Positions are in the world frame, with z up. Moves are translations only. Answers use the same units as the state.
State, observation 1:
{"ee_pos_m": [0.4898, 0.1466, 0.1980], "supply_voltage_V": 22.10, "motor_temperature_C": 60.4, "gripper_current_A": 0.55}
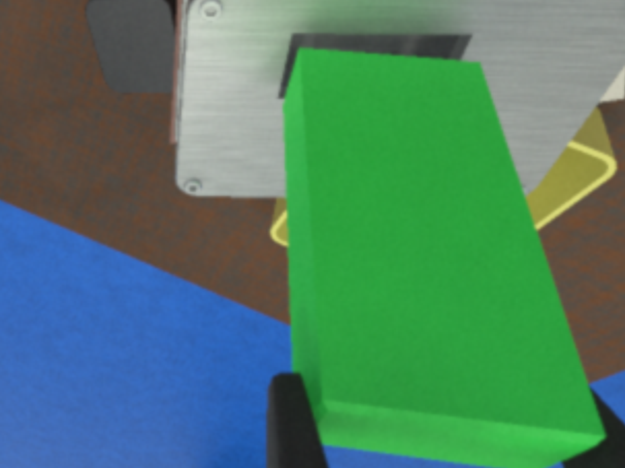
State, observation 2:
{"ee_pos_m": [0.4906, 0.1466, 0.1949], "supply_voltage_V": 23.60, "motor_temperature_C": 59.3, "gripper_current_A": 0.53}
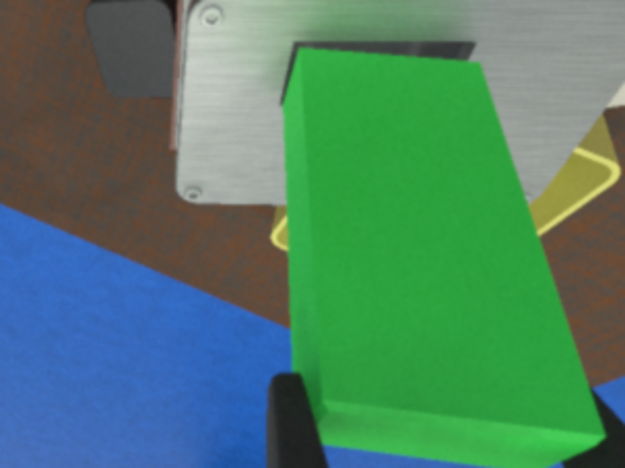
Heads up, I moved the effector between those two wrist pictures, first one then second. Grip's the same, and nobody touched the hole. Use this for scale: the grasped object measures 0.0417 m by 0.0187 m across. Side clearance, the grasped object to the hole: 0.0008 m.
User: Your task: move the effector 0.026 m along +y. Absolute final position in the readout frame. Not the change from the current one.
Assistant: [0.4906, 0.1726, 0.1949]
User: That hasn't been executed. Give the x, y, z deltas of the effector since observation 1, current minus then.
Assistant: [0.0008, 0.0000, -0.0031]
